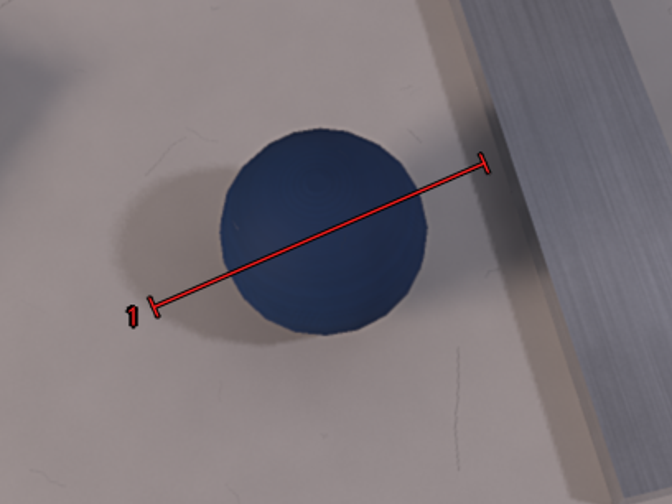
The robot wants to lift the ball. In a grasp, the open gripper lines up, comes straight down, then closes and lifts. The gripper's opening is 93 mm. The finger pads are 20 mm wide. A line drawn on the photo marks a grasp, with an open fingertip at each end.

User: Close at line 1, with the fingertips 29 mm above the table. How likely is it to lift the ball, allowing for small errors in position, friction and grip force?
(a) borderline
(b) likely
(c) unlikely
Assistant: b
